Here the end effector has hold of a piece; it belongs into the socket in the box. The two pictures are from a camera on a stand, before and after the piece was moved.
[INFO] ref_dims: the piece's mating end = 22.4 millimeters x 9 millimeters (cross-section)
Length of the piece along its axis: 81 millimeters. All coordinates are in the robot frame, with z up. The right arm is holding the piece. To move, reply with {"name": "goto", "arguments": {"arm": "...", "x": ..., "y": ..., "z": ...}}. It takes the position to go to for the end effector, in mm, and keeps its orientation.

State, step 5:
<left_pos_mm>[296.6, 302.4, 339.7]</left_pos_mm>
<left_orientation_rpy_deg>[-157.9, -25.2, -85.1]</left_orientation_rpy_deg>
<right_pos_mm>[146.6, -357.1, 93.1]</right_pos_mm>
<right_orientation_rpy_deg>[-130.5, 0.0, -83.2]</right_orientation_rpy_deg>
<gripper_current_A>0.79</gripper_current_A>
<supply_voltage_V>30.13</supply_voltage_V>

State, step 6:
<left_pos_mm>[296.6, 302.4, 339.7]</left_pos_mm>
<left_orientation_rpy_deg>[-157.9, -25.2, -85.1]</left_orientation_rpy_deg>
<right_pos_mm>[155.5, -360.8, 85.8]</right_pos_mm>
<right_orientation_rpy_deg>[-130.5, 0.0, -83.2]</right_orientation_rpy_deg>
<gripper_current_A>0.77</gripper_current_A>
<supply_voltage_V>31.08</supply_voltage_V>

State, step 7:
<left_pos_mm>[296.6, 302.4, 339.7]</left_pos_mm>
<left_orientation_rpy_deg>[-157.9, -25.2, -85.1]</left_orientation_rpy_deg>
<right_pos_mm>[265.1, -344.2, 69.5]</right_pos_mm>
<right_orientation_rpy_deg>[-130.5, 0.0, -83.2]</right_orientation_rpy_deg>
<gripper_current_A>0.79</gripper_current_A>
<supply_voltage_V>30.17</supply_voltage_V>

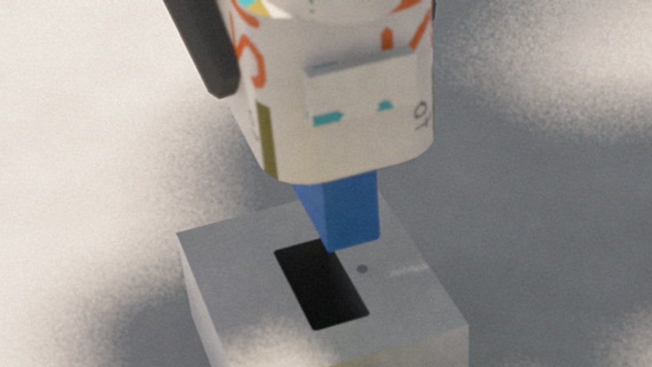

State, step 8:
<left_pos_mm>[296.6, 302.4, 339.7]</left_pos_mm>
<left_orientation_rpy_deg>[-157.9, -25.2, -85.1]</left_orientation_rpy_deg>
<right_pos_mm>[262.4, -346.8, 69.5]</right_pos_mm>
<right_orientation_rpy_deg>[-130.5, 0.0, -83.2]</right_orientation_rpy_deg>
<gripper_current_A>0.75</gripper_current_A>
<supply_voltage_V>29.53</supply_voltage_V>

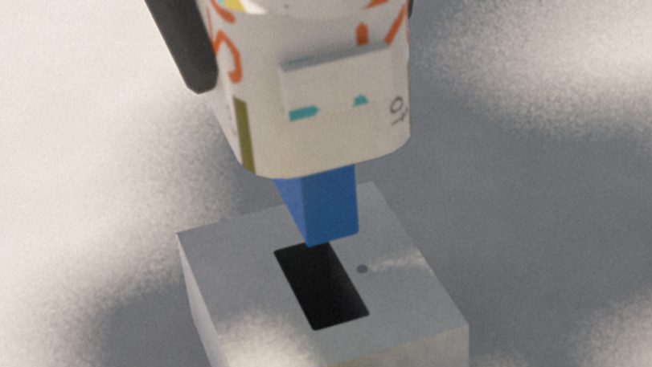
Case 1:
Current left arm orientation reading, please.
[-157.9, -25.2, -85.1]
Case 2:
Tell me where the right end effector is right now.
[262.4, -346.8, 69.5]
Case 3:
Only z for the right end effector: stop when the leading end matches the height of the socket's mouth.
{"name": "goto", "arguments": {"arm": "right", "x": 262.4, "y": -346.8, "z": 51.9}}
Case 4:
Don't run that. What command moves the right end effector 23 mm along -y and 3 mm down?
{"name": "goto", "arguments": {"arm": "right", "x": 262.4, "y": -369.8, "z": 66.5}}
